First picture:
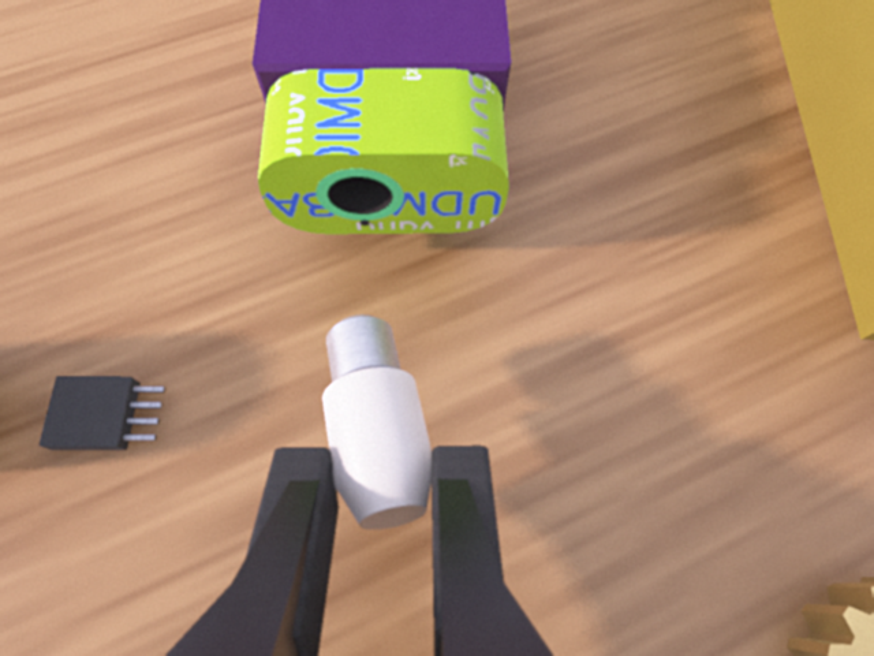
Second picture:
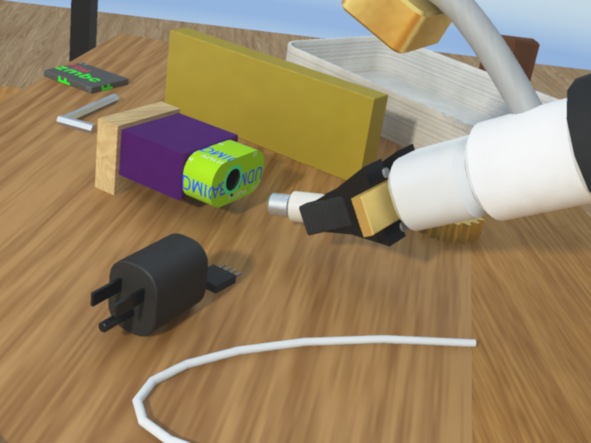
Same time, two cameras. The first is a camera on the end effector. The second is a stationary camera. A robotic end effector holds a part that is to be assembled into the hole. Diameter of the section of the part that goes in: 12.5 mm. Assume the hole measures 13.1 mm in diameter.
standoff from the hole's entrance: 26.4 mm
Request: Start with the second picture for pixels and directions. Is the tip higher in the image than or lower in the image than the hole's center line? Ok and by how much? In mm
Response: lower, 4.6 mm
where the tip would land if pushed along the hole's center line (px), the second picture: (231, 188)
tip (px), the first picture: (358, 328)
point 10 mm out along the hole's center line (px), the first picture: (358, 239)
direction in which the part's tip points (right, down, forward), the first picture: [-0.22, -0.81, 0.54]
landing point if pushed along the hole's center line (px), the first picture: (361, 210)
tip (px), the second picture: (270, 203)
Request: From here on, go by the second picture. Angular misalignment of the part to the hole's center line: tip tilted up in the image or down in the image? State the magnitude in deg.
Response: down, 14.7 degrees
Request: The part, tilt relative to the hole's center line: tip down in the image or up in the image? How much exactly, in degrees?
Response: down, 14.7 degrees
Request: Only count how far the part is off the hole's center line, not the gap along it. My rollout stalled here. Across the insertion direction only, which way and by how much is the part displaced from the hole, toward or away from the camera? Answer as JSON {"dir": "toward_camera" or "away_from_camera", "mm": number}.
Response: {"dir": "away_from_camera", "mm": 2.2}
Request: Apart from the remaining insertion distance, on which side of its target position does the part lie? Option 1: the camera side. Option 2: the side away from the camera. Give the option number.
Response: 2
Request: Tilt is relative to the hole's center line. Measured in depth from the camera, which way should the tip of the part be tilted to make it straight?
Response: Away from the camera
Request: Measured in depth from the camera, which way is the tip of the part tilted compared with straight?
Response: Toward the camera
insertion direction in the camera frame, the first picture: [-0.02, -0.92, 0.38]
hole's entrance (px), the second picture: (233, 179)
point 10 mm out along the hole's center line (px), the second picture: (247, 185)
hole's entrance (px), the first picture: (360, 196)
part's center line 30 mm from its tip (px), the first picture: (385, 477)
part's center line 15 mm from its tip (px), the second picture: (295, 206)
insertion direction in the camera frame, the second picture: [-0.82, -0.34, 0.45]
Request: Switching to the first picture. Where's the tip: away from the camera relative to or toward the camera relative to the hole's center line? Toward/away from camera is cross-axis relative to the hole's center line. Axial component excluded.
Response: away
